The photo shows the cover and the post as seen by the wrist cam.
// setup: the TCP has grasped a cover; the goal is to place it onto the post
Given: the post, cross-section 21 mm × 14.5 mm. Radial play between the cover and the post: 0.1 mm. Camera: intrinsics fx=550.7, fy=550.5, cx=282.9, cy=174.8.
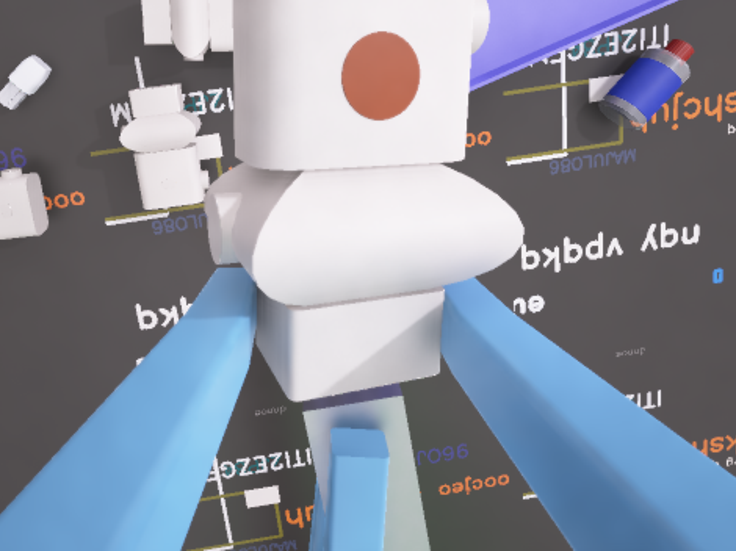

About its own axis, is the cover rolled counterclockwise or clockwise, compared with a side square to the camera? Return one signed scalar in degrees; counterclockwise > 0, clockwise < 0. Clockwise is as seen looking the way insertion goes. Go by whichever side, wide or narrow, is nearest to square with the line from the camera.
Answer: 25

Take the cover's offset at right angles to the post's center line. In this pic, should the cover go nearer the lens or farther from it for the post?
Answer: Farther

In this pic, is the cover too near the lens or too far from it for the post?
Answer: Too near

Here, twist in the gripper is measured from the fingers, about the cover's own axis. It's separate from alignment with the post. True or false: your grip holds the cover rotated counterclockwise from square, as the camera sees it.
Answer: True

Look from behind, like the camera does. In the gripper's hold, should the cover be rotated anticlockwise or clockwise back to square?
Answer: It should be rotated clockwise by 20 degrees.

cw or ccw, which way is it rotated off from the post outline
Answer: ccw
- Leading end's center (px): (343, 357)
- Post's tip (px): (349, 384)
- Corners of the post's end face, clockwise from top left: (302, 374), (391, 359), (402, 395), (302, 411)
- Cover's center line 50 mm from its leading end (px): (349, 89)
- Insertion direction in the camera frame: [0.20, 0.96, 0.18]
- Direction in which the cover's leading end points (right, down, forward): [0.00, 0.98, 0.18]
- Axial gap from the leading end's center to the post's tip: 15.0 mm
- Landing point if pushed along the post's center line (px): (357, 427)
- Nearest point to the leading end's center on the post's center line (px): (337, 321)
